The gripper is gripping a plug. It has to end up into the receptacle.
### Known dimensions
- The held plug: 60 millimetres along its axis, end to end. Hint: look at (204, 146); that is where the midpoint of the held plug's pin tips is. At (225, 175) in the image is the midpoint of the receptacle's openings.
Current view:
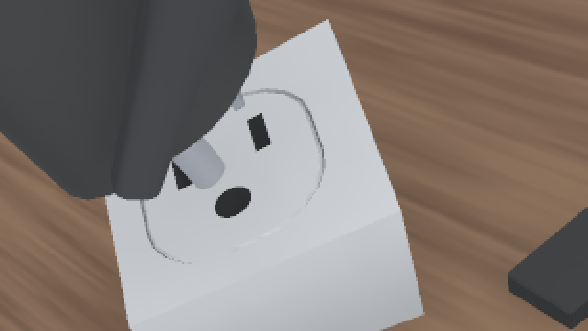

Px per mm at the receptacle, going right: 7.0
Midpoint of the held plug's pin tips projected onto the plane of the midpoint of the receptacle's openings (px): (224, 190)
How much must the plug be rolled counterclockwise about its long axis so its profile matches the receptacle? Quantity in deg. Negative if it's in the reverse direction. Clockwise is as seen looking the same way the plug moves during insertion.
1
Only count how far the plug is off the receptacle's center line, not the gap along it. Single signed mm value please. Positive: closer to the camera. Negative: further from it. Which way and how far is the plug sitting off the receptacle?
3
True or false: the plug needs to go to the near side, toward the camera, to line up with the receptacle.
False
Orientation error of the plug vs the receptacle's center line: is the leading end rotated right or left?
Right
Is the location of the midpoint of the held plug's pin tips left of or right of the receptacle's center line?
Left
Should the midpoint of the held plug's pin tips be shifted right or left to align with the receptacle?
Right
